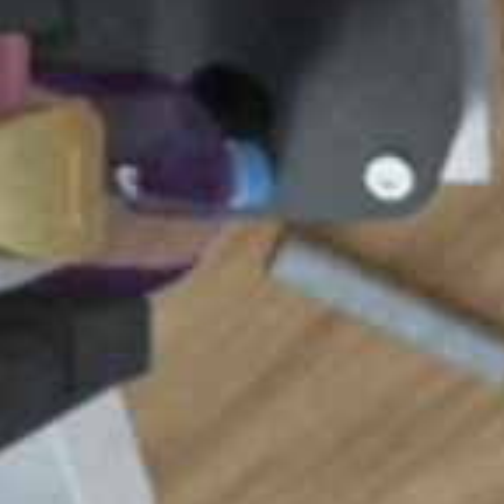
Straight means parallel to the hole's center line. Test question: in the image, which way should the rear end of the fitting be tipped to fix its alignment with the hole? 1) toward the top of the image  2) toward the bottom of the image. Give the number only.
2

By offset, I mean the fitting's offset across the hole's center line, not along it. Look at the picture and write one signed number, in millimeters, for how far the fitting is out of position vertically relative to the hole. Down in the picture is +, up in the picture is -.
+7.1 mm

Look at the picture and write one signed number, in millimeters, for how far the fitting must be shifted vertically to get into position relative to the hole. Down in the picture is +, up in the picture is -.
-7.1 mm

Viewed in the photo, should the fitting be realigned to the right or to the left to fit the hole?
Left

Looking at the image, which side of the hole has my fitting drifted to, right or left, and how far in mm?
Right, 1.4 mm

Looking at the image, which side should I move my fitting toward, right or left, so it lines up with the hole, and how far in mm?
Left, 1.4 mm

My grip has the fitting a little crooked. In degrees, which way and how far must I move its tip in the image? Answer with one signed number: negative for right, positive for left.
3°
